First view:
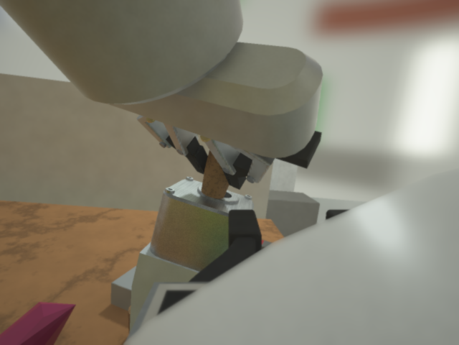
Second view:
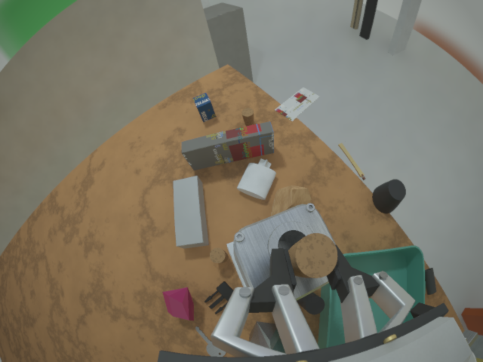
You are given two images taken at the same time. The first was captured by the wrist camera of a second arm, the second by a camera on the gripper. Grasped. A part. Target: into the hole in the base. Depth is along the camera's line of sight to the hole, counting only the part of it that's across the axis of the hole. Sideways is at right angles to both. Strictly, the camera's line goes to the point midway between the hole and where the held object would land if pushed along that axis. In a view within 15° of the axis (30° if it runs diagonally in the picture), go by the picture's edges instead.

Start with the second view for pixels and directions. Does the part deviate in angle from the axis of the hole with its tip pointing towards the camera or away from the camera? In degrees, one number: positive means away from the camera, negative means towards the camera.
-1

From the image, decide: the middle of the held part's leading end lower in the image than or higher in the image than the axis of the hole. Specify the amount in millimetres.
Lower, 9.0 mm

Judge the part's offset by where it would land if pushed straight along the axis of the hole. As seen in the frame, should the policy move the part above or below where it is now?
Above

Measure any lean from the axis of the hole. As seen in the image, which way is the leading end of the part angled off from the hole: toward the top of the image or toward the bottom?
top

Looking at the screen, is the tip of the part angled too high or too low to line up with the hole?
Too high
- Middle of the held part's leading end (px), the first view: [212, 193]
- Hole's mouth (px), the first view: [218, 192]
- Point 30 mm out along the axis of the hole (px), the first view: [230, 152]
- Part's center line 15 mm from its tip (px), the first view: [218, 173]
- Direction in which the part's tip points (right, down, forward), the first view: [-0.29, 0.93, 0.21]
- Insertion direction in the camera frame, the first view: [-0.28, 0.95, 0.17]
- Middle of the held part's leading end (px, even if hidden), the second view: [296, 261]
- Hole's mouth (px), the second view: [294, 245]
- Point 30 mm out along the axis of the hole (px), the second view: [311, 233]
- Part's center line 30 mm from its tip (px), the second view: [316, 255]
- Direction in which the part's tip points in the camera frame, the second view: [-0.06, 0.45, 0.89]
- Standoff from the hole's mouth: 0.5 mm
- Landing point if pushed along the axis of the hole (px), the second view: [296, 261]
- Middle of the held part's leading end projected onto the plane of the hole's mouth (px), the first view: [212, 194]
